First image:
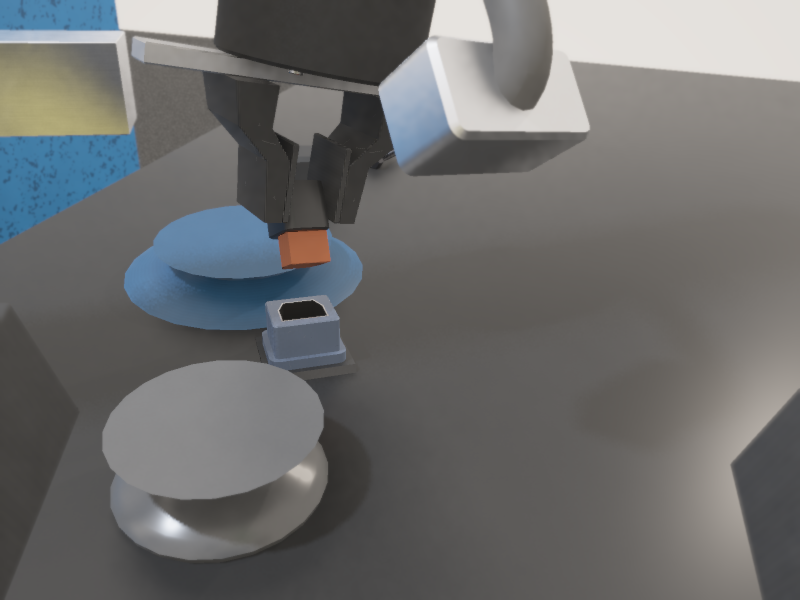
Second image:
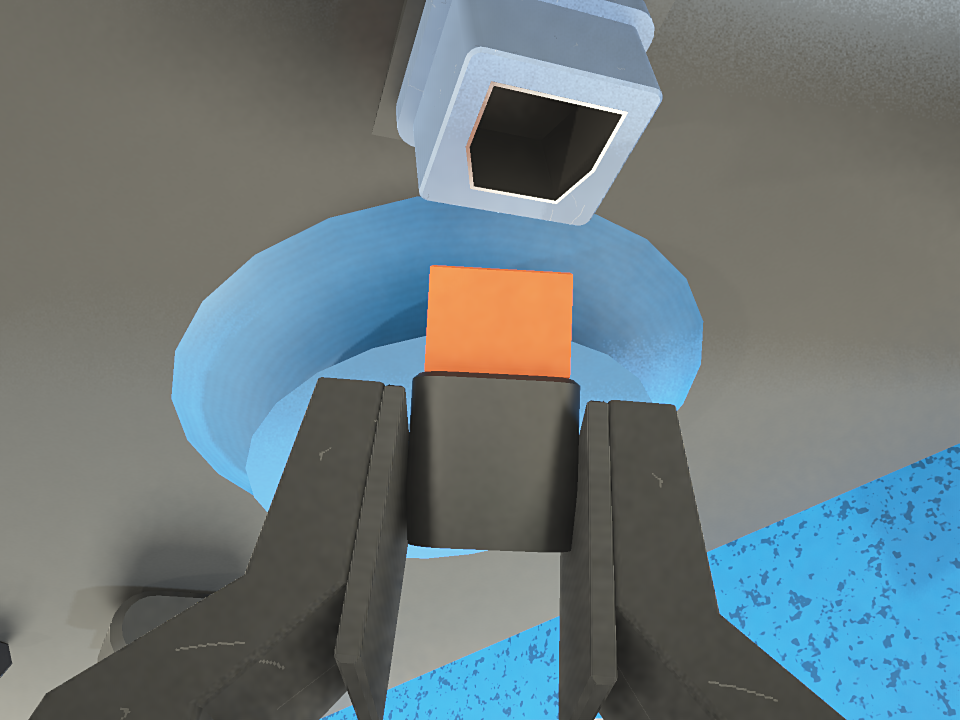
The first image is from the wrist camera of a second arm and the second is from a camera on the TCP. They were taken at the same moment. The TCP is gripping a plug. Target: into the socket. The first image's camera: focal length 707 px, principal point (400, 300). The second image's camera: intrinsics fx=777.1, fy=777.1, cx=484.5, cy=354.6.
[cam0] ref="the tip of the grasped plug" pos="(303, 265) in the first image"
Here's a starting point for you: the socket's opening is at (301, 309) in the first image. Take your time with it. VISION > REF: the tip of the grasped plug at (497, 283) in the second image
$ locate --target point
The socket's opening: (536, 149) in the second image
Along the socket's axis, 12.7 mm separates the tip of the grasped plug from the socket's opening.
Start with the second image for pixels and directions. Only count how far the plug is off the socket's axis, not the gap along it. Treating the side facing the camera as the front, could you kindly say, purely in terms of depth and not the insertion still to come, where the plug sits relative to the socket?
Behind it
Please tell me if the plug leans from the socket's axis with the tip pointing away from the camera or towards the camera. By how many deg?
towards, 26 degrees
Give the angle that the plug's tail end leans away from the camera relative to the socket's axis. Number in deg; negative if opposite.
26
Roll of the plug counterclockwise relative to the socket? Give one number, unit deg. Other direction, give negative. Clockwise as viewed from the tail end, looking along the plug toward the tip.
17
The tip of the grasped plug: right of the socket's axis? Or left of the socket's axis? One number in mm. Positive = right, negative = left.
-7.3
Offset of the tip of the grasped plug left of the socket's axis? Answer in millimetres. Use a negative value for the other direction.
7.3
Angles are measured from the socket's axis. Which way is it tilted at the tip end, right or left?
right
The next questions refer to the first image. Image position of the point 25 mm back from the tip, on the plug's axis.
(294, 197)
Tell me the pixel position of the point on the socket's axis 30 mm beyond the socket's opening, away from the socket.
(297, 229)
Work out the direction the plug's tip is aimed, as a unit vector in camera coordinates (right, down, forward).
[0.14, 0.99, -0.04]
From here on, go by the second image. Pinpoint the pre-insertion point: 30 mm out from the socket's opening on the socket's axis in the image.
(585, 360)
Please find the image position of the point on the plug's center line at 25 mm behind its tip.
(488, 504)
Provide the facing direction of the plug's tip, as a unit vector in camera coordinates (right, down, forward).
[0.04, -0.99, 0.14]
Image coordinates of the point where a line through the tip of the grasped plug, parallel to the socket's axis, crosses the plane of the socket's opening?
(485, 205)
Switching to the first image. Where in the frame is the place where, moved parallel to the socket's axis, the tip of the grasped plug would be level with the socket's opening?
(304, 297)
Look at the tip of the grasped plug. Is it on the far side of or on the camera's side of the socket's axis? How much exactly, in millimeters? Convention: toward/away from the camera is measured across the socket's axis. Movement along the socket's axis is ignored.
far side, 10.1 mm
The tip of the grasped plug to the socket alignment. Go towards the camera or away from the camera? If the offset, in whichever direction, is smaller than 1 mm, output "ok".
towards
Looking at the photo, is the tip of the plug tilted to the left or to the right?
To the right.
